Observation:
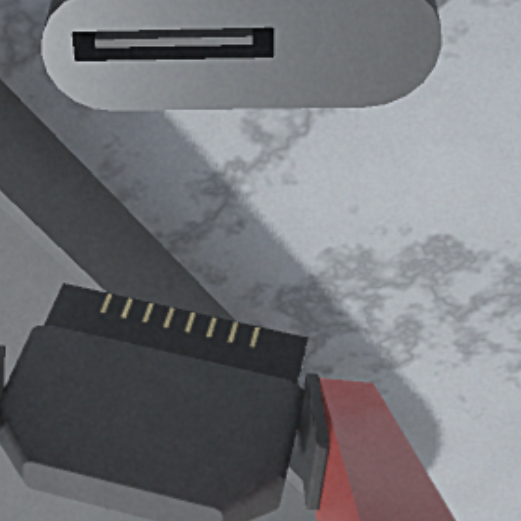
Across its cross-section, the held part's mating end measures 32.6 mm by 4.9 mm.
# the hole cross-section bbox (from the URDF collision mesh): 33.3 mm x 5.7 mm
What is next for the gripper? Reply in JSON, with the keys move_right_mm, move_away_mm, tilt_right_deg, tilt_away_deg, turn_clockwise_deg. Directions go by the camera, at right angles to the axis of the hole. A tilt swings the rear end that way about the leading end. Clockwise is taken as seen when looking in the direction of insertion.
{"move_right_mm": -4.8, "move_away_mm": -3.6, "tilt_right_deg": 11, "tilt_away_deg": -2, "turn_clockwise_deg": -6}
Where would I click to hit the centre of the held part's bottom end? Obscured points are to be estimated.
(182, 321)
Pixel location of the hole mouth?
(172, 44)
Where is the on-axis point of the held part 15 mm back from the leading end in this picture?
(153, 405)
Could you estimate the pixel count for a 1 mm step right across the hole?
6.0
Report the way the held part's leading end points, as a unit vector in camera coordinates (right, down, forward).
[0.29, -0.68, 0.67]
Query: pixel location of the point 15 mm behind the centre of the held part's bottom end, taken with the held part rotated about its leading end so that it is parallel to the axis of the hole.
(176, 406)
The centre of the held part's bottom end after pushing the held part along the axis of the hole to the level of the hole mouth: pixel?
(199, 65)
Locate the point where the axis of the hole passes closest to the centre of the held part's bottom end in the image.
(147, 298)
